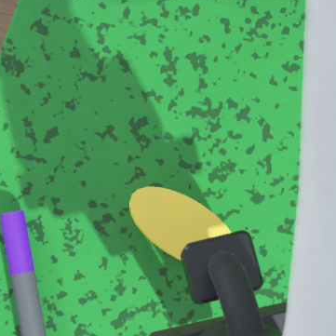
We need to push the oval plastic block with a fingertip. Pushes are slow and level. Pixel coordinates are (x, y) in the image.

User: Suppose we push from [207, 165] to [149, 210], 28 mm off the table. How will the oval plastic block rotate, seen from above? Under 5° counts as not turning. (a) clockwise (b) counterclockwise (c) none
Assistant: b
